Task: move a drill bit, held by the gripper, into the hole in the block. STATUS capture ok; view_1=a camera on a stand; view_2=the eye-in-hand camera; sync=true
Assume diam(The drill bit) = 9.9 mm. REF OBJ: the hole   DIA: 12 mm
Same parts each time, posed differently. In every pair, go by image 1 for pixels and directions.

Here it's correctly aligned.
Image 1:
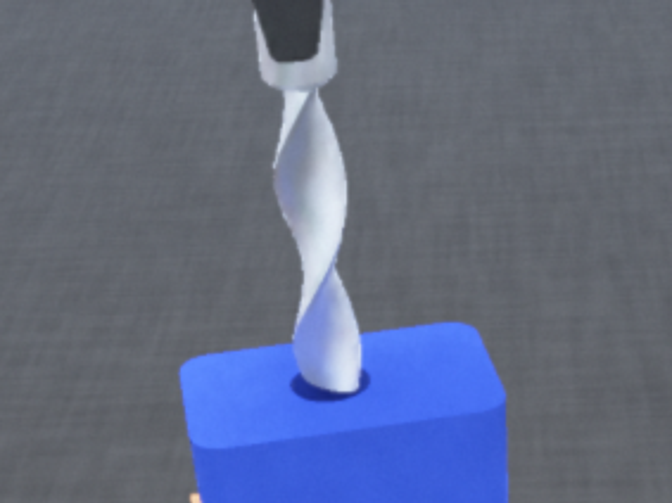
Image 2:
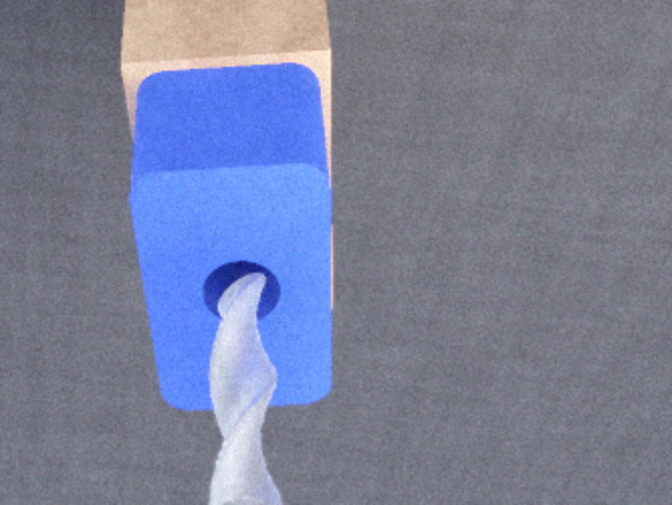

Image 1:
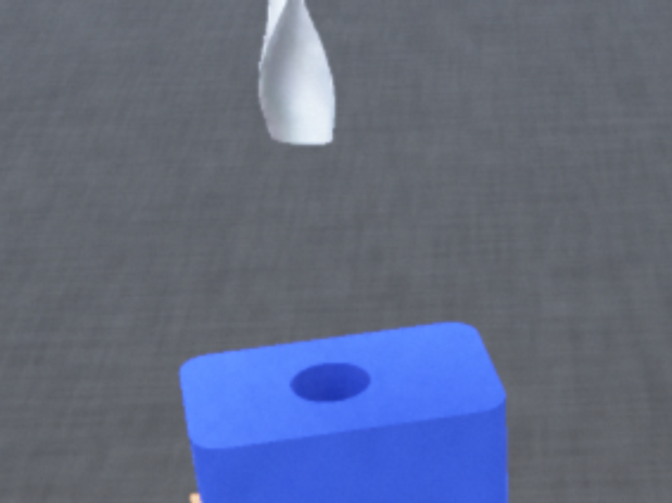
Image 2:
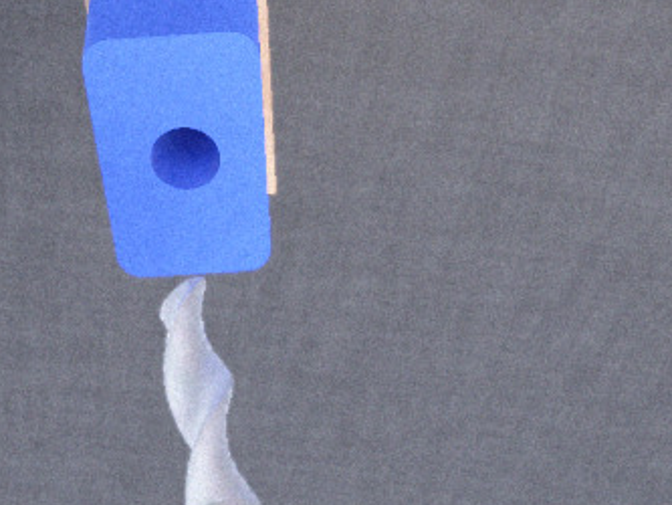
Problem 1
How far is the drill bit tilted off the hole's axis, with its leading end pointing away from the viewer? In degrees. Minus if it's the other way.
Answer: -8
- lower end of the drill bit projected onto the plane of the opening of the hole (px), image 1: [327, 382]

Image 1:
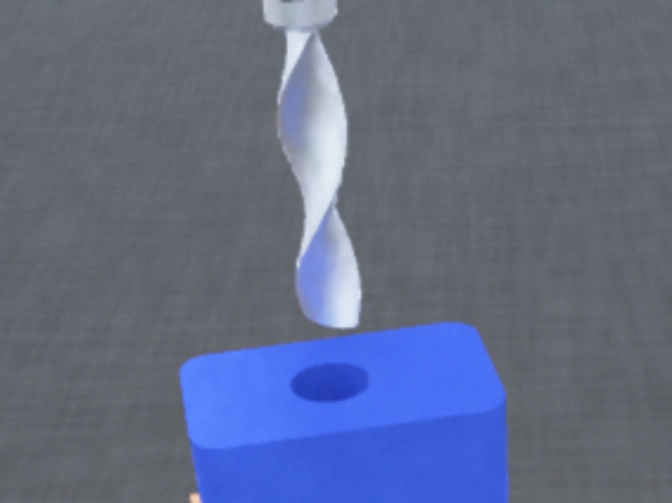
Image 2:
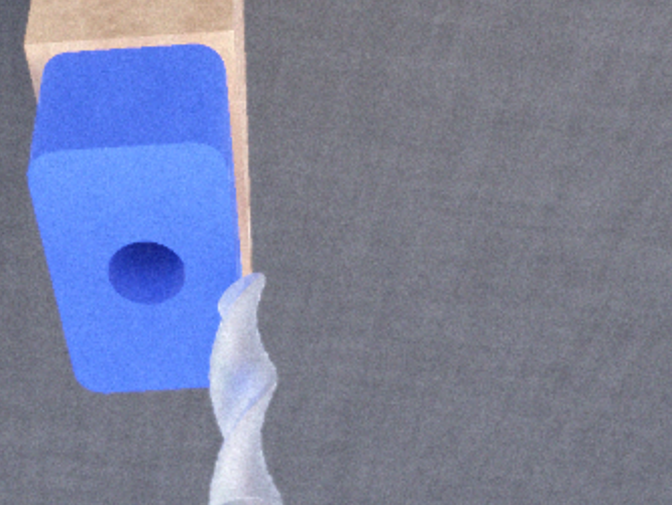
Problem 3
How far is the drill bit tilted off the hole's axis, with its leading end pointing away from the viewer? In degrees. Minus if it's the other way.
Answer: 0
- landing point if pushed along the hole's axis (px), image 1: [332, 336]
